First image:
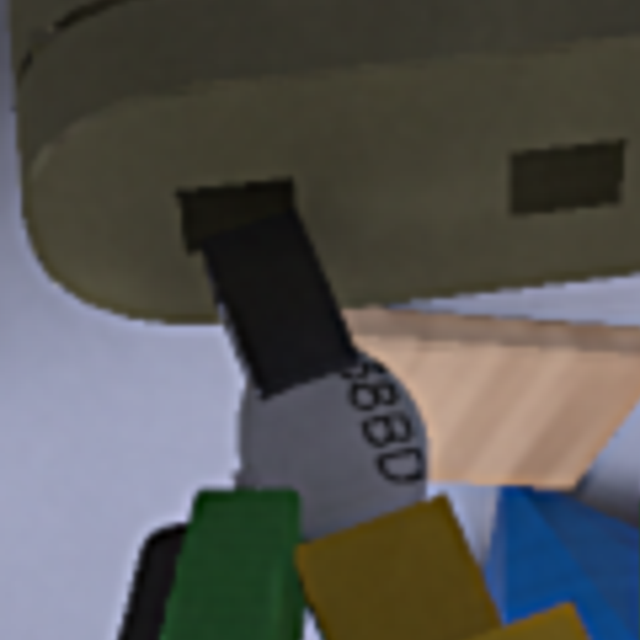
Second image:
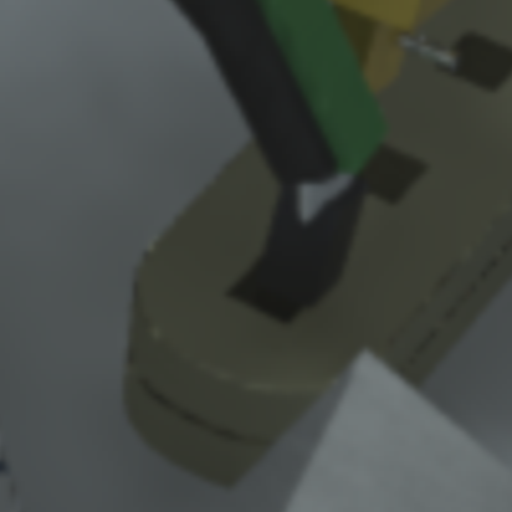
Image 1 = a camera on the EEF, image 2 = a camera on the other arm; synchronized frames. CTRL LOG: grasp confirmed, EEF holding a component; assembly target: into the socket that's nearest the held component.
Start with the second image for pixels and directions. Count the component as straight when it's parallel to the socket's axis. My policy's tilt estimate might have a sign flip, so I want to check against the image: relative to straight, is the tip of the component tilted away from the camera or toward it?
The tip is tilted toward the camera.

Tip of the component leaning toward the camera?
Yes

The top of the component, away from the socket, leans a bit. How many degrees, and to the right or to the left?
5° to the right

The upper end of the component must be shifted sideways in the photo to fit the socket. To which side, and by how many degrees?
Left, 5°

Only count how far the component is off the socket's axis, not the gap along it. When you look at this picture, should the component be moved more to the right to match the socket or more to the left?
left

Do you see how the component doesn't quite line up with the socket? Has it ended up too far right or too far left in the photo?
It's ended up too far right.

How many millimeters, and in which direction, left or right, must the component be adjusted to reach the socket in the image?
1.9 mm, left
